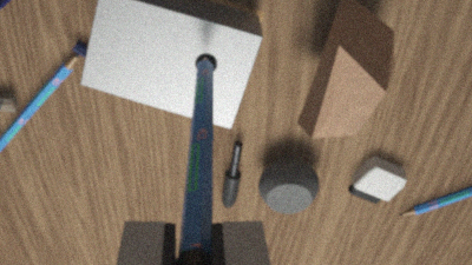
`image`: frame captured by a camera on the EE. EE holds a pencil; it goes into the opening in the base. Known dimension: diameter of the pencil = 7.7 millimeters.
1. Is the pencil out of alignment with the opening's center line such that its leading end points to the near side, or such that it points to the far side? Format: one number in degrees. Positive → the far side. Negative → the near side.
1
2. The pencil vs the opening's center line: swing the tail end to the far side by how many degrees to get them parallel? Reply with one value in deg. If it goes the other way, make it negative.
1
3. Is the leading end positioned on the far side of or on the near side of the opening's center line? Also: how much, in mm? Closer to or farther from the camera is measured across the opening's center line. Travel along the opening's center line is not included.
near side, 3.8 mm
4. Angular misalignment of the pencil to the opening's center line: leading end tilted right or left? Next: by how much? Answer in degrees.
left, 2°
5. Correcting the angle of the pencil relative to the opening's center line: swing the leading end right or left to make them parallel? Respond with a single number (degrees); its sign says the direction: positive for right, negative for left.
2
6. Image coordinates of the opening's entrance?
(206, 63)
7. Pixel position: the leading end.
(205, 57)
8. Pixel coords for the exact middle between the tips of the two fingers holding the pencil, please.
(193, 246)
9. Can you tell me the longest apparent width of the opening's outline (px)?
21 px
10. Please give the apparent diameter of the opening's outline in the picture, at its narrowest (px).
19 px
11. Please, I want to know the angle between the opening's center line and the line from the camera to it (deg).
20°
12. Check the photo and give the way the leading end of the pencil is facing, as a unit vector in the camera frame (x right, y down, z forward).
[0.04, -0.29, 0.96]
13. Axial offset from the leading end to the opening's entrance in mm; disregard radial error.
2.5 mm
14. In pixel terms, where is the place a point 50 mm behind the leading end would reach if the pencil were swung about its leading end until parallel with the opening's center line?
(197, 102)
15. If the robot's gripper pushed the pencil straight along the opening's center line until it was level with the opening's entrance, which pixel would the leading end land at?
(205, 55)
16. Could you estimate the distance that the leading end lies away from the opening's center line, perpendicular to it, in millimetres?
3.9 mm
